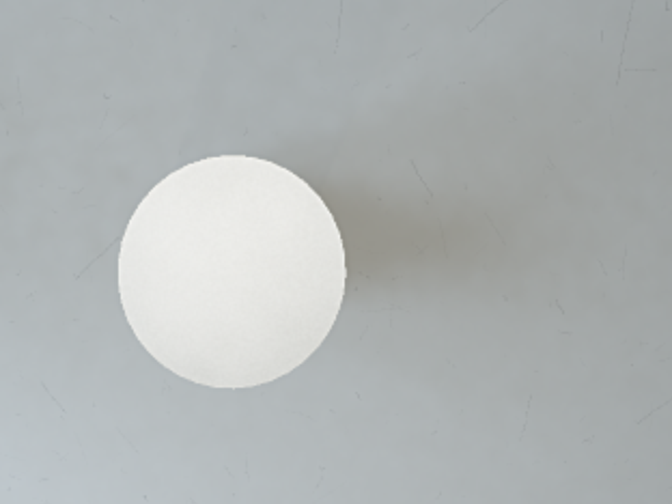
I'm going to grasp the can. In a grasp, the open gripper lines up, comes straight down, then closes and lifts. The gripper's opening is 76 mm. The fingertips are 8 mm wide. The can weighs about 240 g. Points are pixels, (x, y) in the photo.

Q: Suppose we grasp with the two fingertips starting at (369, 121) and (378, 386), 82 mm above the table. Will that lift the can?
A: No
